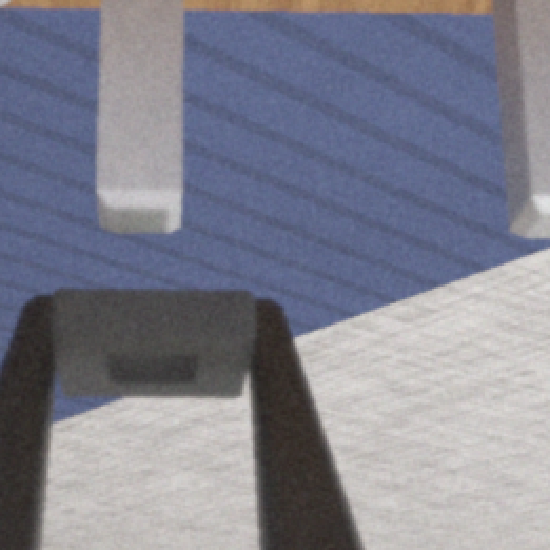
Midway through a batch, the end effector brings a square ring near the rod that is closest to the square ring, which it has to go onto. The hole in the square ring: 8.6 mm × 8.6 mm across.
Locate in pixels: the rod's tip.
[139, 220]
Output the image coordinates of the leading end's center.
[153, 323]
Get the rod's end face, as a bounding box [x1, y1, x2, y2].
[109, 207, 168, 232]
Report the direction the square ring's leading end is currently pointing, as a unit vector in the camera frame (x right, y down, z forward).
[0.01, -0.96, 0.29]
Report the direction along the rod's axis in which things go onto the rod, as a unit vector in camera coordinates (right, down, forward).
[0.01, -0.96, 0.29]
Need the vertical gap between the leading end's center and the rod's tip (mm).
7.9
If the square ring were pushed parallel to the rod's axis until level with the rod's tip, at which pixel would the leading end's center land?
[154, 249]
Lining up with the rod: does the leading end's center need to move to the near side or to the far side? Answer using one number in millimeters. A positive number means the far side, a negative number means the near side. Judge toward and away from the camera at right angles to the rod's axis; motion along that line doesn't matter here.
-6.8
